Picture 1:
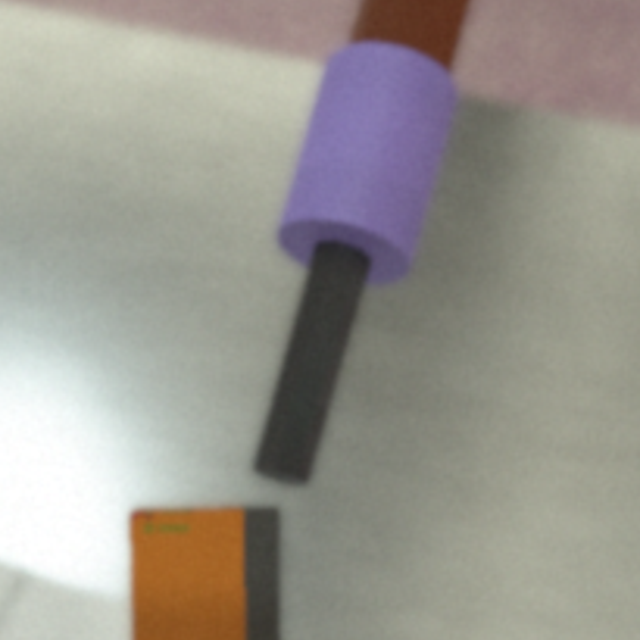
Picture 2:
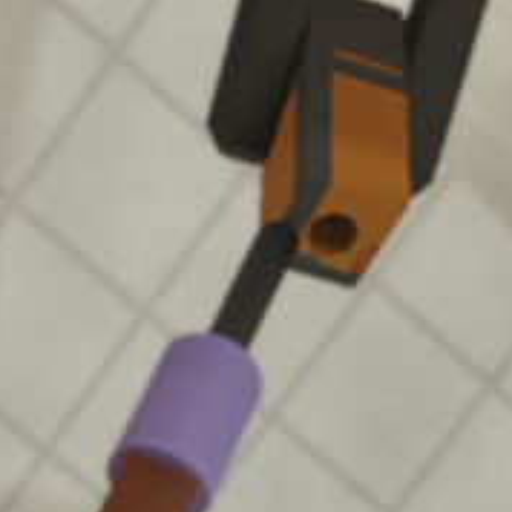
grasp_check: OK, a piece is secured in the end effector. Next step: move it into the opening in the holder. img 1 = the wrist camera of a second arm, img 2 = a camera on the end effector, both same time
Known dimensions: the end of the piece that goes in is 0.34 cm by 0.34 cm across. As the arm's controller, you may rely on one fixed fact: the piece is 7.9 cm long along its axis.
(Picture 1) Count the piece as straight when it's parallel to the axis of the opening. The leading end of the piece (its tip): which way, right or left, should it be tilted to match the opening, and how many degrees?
Right, 16°
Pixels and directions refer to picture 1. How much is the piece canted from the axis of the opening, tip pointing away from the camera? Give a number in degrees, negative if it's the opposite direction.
-12
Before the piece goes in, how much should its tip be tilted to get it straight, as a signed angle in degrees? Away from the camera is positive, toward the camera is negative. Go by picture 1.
+12°
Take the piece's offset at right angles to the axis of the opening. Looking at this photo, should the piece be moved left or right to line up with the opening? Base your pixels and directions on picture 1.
It should be moved left.
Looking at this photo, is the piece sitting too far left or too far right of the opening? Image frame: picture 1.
It's sitting too far right.
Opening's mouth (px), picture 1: (206,508)
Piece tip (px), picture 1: (279,477)
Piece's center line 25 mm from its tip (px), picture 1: (393,75)
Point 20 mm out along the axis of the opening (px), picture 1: (200,150)
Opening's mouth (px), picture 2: (331,235)
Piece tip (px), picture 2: (278,238)
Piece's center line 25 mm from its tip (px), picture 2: (153,494)
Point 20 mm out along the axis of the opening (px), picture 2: (330,431)
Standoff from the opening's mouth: 1.8 mm
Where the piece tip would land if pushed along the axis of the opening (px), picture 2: (279,222)
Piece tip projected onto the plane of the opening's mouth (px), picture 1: (279,507)
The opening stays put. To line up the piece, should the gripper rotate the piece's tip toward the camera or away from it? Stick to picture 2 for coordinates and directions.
Rotate the tip 3° away from the camera.
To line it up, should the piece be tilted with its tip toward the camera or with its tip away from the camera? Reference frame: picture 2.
Tilt it 3° with its tip away from the camera.
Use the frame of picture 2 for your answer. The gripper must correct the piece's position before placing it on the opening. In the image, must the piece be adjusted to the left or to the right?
To the right
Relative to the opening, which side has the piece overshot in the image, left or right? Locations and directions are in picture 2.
Left
